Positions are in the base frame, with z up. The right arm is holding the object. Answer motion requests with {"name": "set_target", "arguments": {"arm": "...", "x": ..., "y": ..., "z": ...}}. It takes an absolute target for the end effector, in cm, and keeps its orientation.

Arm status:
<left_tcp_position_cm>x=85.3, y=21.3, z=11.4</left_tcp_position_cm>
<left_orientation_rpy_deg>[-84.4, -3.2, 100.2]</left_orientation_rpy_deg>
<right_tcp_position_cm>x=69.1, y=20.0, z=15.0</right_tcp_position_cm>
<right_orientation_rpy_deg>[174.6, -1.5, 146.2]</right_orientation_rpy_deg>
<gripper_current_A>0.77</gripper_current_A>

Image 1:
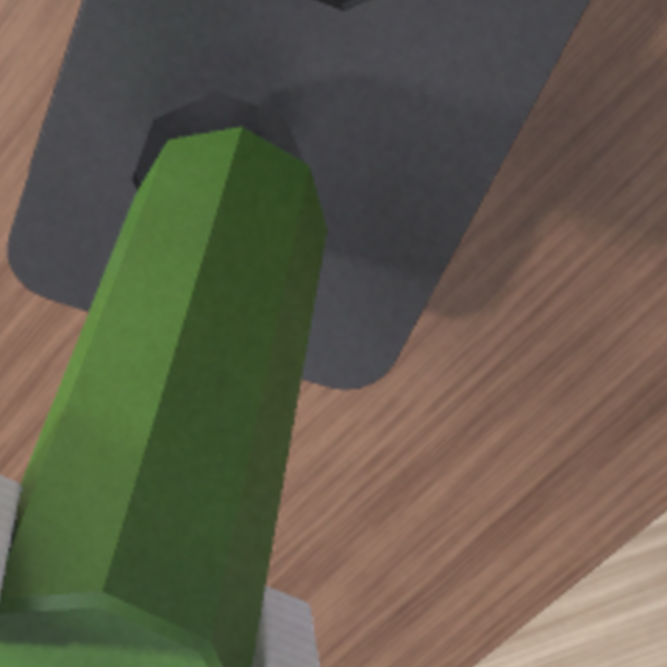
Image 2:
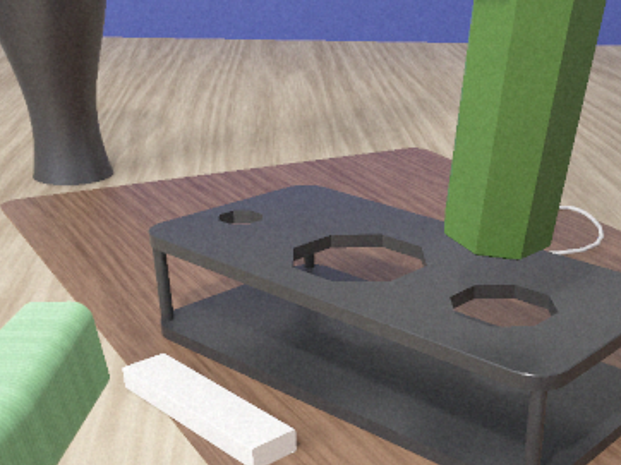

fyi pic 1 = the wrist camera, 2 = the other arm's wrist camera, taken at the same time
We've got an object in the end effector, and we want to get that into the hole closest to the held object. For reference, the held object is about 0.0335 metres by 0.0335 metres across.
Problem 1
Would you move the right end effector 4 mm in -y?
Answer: {"name": "set_target", "arguments": {"arm": "right", "x": 69.1, "y": 19.6, "z": 15.0}}
